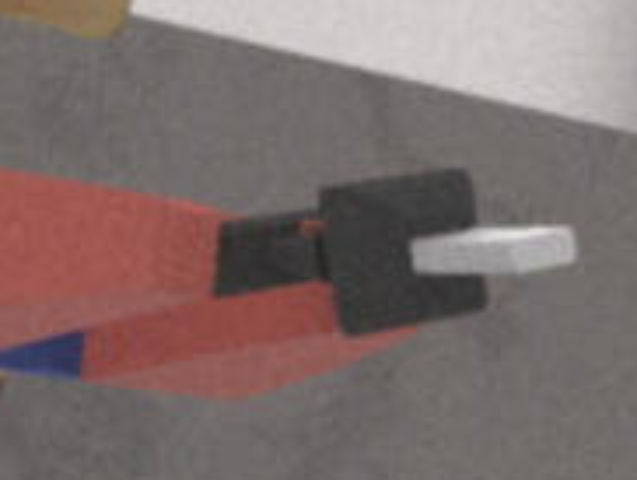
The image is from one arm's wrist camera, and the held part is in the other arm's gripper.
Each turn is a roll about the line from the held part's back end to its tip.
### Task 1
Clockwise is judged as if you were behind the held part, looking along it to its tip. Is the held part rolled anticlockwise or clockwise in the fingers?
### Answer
clockwise

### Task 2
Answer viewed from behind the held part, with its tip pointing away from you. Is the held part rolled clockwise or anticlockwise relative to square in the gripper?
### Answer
clockwise

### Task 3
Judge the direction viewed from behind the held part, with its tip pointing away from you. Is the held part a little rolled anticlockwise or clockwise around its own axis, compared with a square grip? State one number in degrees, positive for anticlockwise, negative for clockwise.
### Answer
-17

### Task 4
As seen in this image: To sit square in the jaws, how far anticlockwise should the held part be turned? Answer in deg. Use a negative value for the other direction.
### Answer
-17
